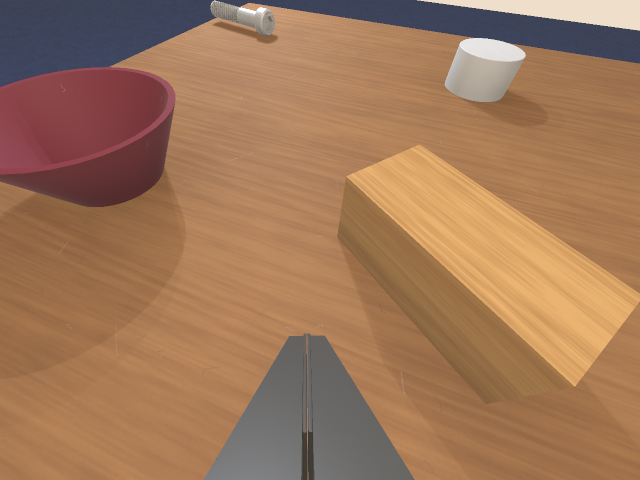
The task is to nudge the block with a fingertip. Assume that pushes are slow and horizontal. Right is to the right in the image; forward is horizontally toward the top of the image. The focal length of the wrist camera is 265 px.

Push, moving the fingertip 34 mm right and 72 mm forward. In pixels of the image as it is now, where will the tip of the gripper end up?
[380, 200]

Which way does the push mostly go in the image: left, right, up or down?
up

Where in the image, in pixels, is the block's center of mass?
[448, 258]

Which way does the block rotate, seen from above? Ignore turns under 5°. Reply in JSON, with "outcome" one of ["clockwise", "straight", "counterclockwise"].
{"outcome": "clockwise"}

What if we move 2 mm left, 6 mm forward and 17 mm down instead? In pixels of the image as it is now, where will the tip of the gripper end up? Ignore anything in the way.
[302, 347]
